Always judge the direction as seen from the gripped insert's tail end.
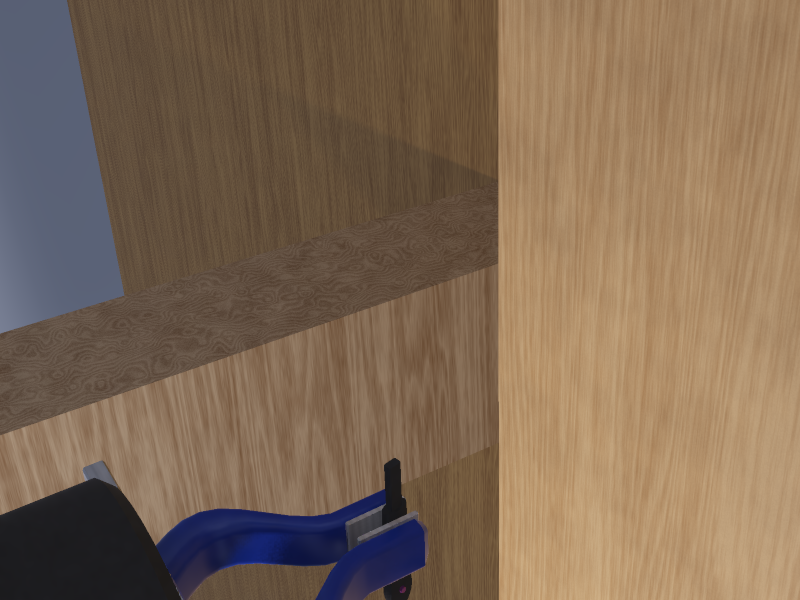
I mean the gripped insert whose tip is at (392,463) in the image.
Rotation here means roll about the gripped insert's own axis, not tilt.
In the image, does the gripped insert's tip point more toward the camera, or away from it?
toward
